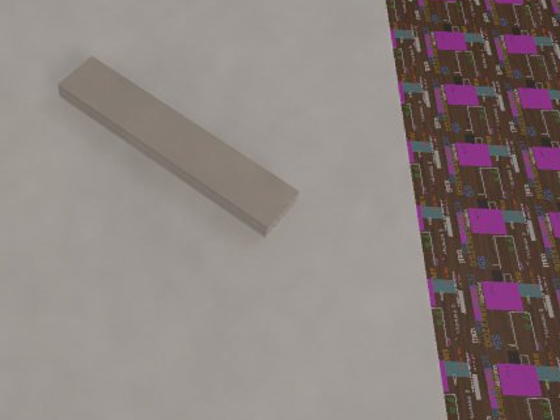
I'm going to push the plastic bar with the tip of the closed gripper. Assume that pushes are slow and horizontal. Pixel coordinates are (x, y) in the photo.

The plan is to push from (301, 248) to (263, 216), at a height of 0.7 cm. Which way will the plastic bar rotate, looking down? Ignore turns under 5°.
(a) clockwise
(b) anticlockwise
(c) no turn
c
